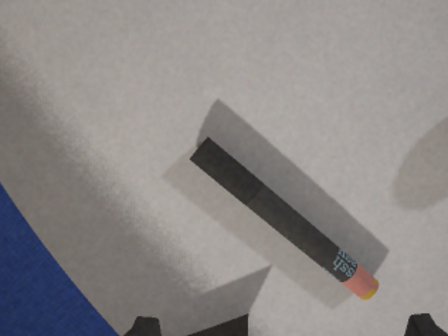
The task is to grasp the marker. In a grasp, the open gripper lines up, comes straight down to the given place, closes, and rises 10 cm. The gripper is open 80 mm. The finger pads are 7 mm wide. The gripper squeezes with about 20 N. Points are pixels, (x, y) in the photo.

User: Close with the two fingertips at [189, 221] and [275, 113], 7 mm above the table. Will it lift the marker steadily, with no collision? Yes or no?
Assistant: Yes
